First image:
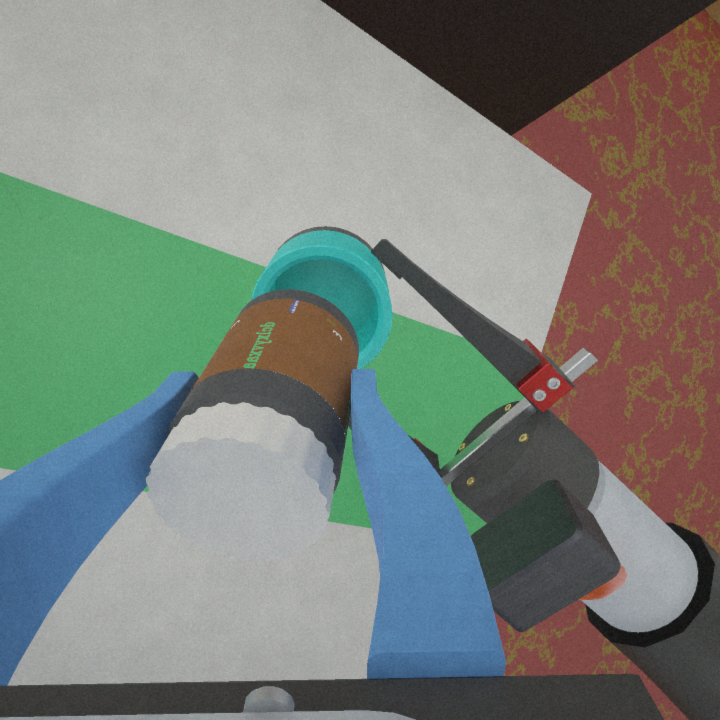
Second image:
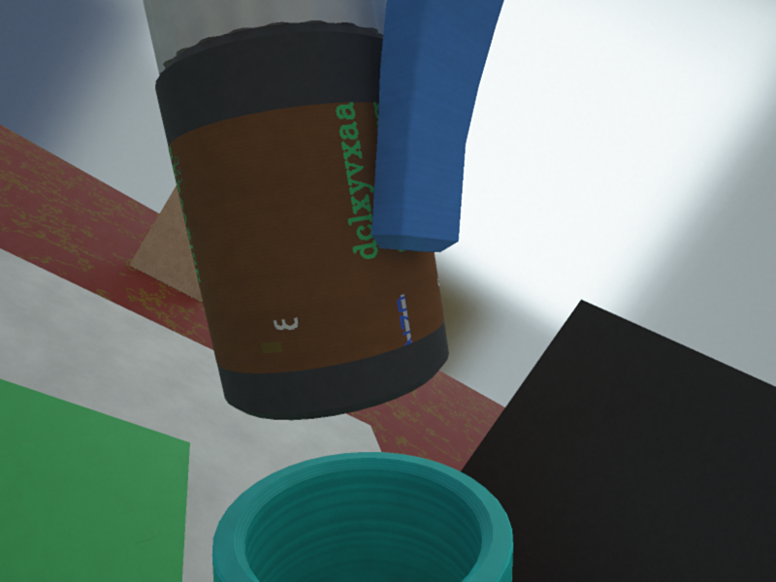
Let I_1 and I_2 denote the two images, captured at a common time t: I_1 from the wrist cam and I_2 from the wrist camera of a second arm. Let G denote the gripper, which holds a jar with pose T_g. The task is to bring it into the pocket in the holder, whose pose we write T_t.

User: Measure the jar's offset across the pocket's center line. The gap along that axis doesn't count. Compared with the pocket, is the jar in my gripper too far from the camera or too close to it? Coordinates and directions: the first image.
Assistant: It's too far from the camera.
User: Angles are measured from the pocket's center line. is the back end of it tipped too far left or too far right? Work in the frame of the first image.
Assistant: left
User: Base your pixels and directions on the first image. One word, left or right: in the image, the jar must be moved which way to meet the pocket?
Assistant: right
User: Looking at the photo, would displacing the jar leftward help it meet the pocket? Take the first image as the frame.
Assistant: No
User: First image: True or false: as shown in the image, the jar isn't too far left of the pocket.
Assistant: False
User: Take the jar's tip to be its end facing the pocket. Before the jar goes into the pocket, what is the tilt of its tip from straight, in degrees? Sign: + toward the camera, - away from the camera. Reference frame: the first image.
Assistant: +9°
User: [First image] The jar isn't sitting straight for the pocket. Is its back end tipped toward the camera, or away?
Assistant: Away
